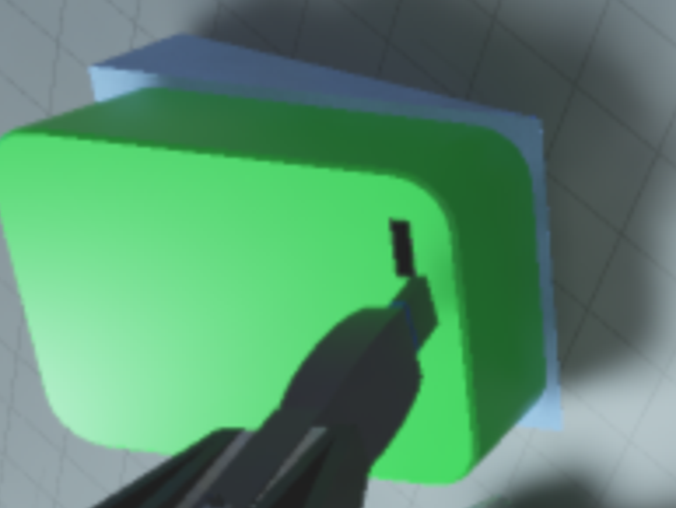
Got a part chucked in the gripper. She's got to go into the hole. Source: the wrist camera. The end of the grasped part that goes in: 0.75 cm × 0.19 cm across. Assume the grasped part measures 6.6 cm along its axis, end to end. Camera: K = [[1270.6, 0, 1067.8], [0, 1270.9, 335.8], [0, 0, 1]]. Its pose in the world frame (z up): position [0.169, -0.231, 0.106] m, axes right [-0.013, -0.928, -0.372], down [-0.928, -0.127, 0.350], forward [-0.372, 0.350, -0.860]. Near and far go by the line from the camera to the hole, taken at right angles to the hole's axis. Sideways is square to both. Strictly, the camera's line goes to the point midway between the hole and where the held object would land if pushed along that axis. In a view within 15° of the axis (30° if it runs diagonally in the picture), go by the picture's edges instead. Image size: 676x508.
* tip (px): (426, 299)

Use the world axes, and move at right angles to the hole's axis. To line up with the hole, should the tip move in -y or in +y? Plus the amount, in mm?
+y, 2.6 mm
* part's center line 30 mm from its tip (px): (332, 423)
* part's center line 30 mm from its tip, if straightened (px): (289, 400)
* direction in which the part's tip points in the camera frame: [-0.08, -0.50, 0.86]
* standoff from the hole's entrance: 2.0 mm

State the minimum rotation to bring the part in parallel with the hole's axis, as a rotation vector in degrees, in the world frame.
[-8, 6, 2]

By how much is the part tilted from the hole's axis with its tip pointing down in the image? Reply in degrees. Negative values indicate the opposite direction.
-9

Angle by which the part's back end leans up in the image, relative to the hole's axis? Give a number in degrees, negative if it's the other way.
-9
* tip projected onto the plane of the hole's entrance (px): (433, 293)

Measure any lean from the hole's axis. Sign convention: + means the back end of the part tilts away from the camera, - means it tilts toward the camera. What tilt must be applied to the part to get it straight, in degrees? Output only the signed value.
+3

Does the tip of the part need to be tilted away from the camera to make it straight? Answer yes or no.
no
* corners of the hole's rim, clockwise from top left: (390, 219), (408, 221), (415, 278), (397, 275)

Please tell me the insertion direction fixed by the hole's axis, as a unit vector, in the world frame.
[0.04, 0.32, -0.95]
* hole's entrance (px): (402, 249)
